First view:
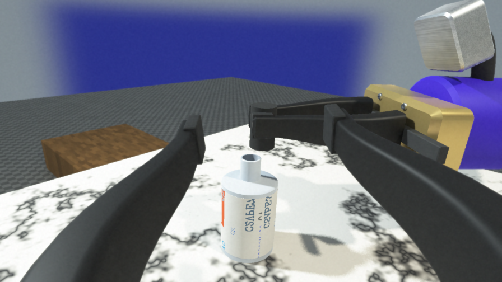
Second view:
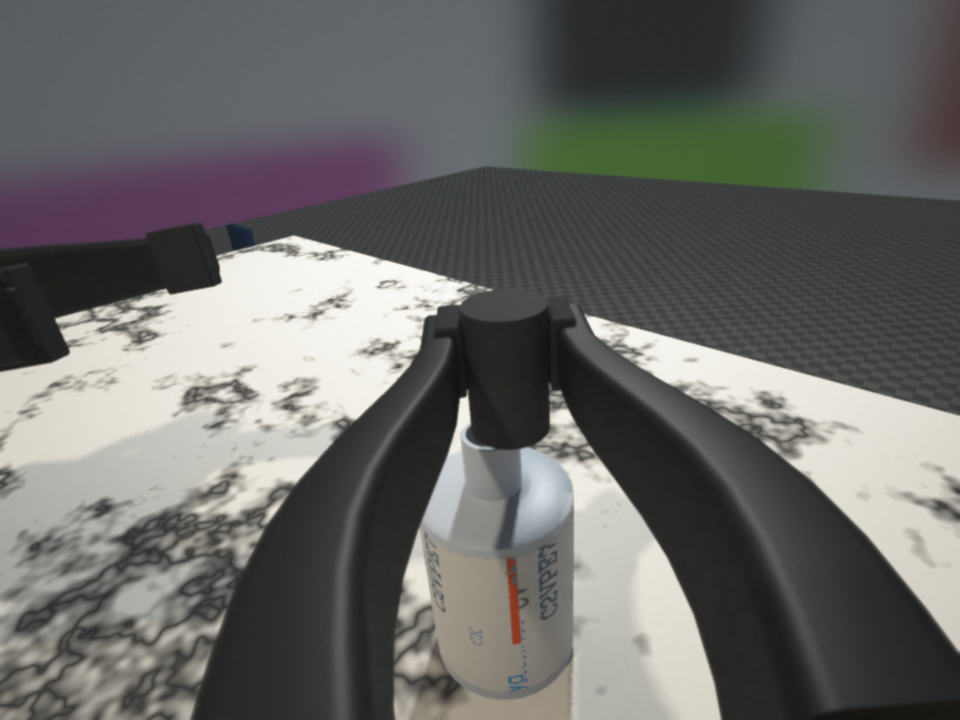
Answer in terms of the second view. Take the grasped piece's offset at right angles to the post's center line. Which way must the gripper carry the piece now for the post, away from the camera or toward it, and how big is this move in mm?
Away from the camera, 8.3 mm.

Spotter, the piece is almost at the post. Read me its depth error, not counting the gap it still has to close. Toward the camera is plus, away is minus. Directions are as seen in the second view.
+8.3 mm

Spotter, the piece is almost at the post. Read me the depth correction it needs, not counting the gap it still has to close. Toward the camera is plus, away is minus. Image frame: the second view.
-8.3 mm

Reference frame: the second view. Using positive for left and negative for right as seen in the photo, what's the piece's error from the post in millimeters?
-5.3 mm

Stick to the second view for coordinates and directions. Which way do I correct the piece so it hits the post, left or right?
left

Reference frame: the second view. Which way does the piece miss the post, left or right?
right
